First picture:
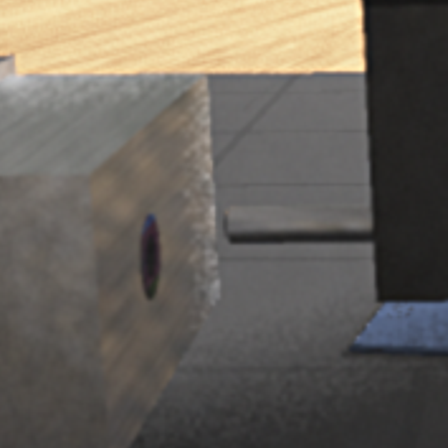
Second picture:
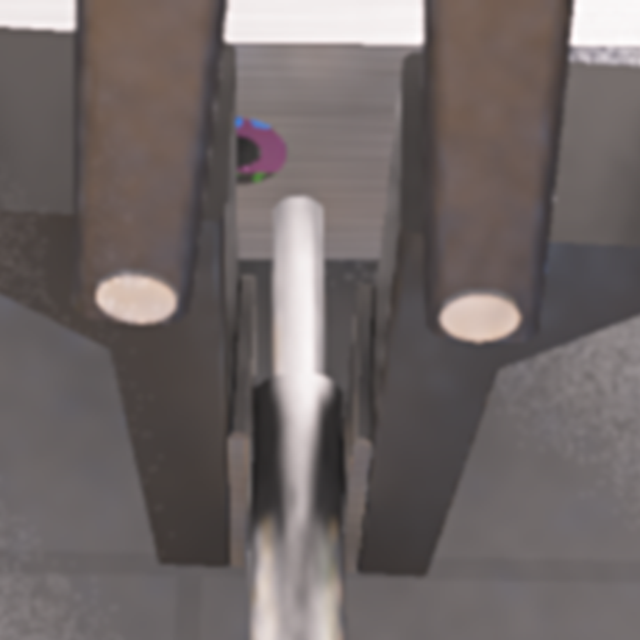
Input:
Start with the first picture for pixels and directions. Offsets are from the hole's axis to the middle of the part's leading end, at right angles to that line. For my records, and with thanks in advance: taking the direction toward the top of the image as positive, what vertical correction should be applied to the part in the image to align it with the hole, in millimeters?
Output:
-3 mm
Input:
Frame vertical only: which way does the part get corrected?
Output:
Toward the bottom
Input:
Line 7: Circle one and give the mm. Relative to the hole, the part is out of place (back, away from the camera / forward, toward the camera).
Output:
Back, away from the camera, 5 mm
